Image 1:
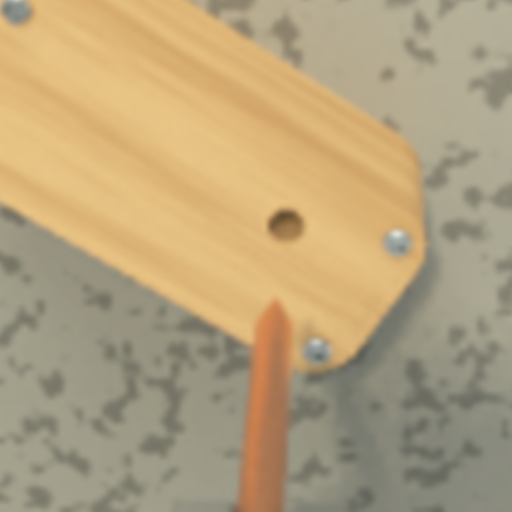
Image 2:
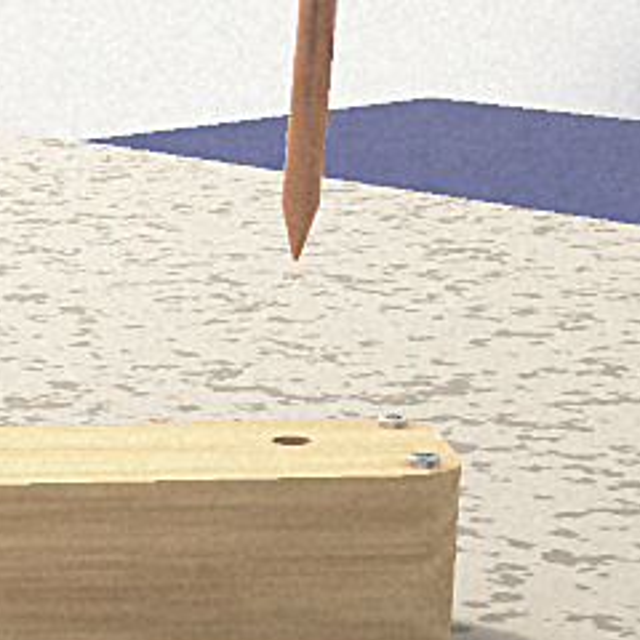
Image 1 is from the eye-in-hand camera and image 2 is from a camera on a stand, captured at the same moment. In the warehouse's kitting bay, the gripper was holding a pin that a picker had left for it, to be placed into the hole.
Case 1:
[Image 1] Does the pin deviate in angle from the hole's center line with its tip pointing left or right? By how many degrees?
Left, 3°
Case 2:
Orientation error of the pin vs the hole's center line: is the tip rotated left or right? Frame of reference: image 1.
Left
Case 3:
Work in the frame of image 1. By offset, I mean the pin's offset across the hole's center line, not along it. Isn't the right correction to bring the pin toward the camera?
No
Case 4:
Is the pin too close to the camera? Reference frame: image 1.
Yes.
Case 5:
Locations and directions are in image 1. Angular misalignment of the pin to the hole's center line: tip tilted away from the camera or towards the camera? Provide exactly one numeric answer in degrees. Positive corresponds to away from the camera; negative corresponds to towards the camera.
-1
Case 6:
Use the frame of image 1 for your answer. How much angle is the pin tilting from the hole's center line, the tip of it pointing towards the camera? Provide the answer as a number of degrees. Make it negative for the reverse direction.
1
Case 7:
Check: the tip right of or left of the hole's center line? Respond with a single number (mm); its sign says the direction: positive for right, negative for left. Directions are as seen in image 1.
0.2
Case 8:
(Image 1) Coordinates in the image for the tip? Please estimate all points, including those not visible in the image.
(276,299)
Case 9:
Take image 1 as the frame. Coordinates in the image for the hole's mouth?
(286,225)
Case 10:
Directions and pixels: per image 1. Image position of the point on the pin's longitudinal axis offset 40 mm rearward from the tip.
(262,487)
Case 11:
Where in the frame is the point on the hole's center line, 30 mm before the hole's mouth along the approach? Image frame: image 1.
(270,324)
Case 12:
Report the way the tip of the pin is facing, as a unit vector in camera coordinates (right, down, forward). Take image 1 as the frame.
[-0.04, -0.40, 0.92]
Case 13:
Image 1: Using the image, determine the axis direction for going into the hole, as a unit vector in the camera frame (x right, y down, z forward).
[0.00, -0.38, 0.92]
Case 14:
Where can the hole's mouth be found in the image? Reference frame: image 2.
(291,440)
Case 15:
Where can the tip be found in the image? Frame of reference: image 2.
(295,260)
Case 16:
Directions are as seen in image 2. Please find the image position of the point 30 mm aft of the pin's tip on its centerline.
(315,37)
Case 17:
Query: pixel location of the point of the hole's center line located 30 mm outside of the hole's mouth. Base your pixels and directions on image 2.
(300,227)
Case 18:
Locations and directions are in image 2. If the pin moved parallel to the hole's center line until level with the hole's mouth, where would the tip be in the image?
(288,438)
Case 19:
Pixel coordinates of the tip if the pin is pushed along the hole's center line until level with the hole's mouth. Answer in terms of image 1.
(289,219)
